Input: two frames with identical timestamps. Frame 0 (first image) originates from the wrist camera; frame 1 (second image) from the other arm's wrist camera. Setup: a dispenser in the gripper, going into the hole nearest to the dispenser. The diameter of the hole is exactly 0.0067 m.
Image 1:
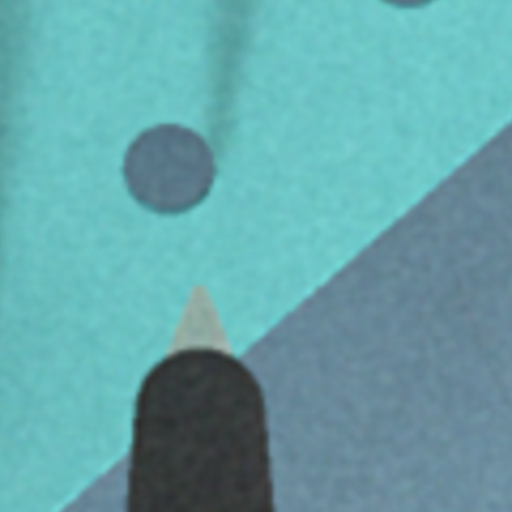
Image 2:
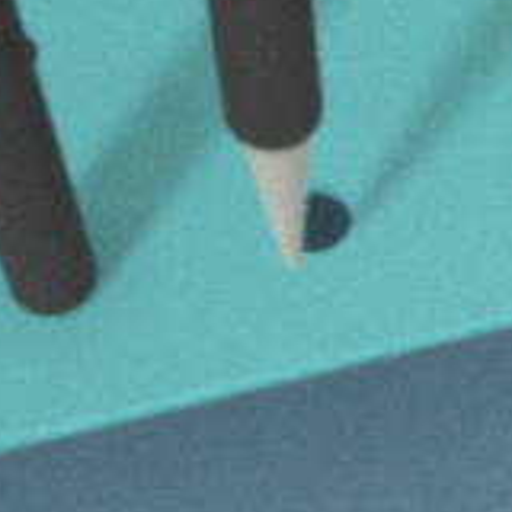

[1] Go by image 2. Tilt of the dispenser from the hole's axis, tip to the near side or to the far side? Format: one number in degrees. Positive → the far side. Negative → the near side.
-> -2
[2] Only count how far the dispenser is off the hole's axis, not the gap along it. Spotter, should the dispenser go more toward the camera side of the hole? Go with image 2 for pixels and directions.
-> No
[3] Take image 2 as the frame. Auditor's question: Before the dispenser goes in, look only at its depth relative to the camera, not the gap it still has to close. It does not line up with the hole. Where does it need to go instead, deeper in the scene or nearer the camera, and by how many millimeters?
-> Deeper in the scene, 6.9 mm
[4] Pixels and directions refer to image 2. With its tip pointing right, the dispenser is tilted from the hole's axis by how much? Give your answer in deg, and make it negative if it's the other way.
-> -2
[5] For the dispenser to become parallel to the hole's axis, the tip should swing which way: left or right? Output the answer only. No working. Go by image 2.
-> right
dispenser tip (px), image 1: (199, 293)
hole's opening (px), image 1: (168, 169)
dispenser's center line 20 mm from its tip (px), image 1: (199, 385)
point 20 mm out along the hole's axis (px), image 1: (164, 256)
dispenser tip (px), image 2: (293, 263)
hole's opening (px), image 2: (313, 218)
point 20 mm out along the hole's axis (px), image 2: (294, 107)
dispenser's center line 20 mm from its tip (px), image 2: (277, 143)
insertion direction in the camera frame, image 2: [0.02, 0.35, 0.94]
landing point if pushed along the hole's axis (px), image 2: (298, 294)
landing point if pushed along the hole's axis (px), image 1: (199, 266)
